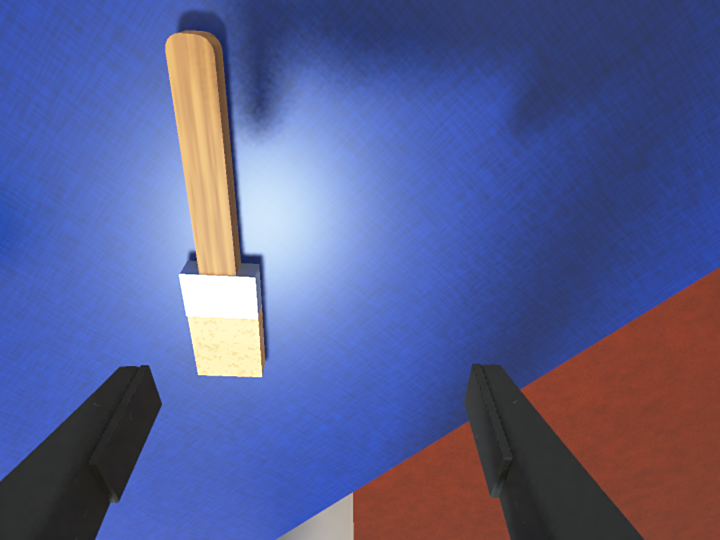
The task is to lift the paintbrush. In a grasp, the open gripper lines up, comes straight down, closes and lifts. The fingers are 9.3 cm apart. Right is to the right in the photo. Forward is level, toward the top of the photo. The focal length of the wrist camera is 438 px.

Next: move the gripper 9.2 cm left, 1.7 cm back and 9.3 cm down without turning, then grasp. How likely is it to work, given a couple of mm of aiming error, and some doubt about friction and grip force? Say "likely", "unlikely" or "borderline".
unlikely

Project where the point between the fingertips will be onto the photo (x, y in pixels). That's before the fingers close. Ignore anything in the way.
(141, 268)

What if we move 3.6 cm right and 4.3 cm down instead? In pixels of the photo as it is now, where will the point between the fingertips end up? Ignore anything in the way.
(415, 296)

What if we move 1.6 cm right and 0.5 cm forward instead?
(365, 371)
